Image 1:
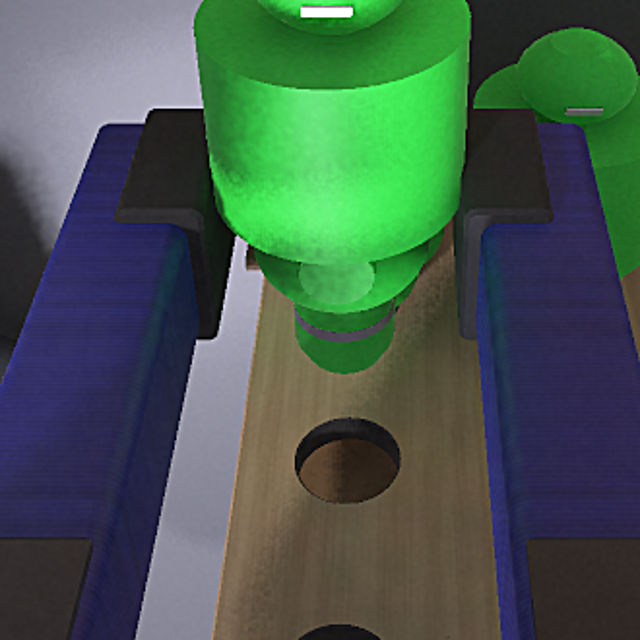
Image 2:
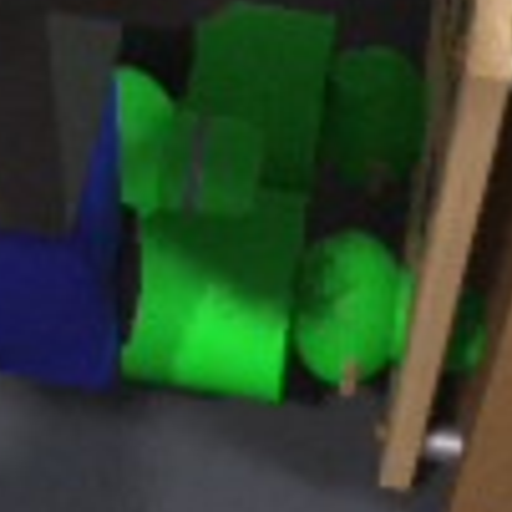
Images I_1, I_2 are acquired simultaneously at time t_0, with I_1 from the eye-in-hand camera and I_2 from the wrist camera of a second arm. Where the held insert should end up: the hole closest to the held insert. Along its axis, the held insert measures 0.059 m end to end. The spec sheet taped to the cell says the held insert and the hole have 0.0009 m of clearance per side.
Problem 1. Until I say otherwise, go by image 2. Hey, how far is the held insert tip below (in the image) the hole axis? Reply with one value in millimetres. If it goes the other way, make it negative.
+0.1
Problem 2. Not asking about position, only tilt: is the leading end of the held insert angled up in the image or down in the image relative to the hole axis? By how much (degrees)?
0°
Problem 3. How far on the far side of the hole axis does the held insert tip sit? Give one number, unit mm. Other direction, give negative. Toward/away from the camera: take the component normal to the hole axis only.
+0.7
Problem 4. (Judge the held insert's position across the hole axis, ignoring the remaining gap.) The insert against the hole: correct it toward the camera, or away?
toward the camera
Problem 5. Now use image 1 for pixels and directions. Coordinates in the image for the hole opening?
(347, 459)
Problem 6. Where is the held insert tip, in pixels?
(345, 345)
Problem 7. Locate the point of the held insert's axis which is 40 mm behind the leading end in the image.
(335, 81)
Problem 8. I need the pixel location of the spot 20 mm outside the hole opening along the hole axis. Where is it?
(343, 358)
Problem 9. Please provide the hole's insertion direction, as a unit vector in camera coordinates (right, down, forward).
[0.00, 0.81, 0.58]
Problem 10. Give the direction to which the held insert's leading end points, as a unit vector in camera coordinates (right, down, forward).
[0.00, 0.81, 0.58]
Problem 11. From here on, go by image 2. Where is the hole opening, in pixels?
(427, 198)
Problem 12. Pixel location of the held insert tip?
(257, 172)
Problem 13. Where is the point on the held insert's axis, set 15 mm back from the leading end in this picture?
(143, 154)
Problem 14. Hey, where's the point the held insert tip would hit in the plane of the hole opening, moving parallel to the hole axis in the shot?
(427, 199)
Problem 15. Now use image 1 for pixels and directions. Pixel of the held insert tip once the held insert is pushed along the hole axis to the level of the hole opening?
(350, 455)
